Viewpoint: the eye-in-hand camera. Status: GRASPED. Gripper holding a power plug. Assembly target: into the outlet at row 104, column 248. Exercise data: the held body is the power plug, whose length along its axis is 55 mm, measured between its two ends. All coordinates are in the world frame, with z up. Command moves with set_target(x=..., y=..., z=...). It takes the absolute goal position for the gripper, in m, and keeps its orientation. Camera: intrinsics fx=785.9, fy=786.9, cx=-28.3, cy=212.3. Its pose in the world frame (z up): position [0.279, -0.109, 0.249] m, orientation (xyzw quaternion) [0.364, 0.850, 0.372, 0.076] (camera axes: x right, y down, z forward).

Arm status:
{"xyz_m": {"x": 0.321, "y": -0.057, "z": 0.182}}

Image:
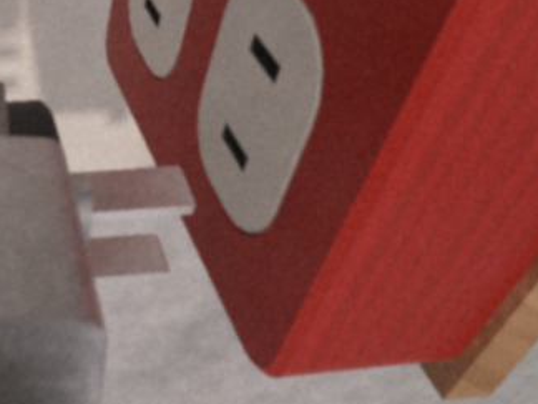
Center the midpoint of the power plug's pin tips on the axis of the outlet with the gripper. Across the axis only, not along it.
set_target(x=0.311, y=-0.067, z=0.177)

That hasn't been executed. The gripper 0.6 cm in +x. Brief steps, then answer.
Now at {"x": 0.321, "y": -0.057, "z": 0.182}
Move by {"x": 0.006, "y": 0.000, "z": 0.000}
x: 0.321 + 0.006 = 0.327
y: -0.057 + 0.000 = -0.057
z: 0.182 + 0.000 = 0.182
Answer: set_target(x=0.327, y=-0.057, z=0.182)
